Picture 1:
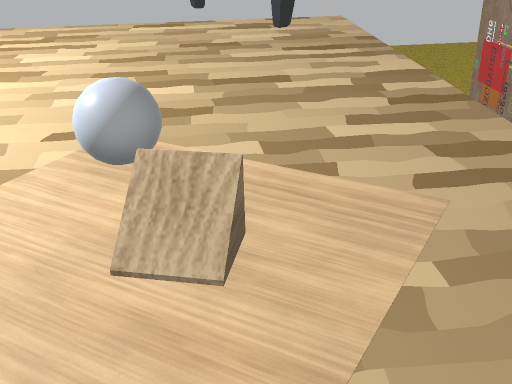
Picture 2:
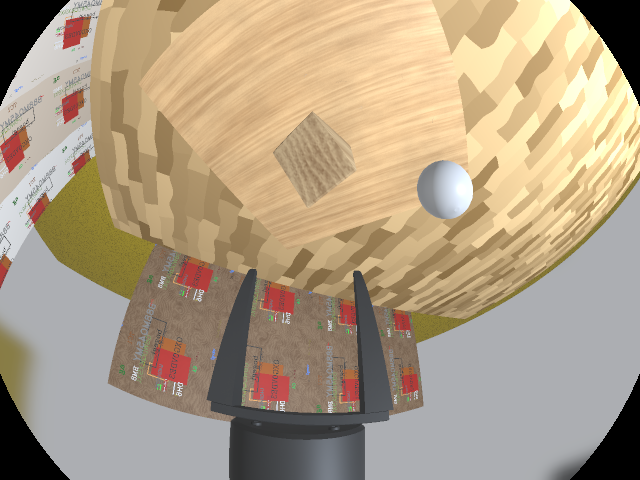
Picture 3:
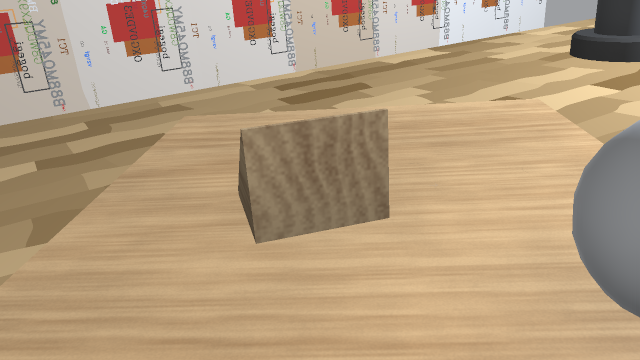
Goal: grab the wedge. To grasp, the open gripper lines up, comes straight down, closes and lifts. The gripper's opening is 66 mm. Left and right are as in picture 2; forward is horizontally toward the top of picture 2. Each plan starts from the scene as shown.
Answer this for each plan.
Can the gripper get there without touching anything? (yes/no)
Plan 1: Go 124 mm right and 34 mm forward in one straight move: yes
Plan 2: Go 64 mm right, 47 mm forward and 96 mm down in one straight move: no
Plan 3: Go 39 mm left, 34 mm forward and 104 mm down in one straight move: no
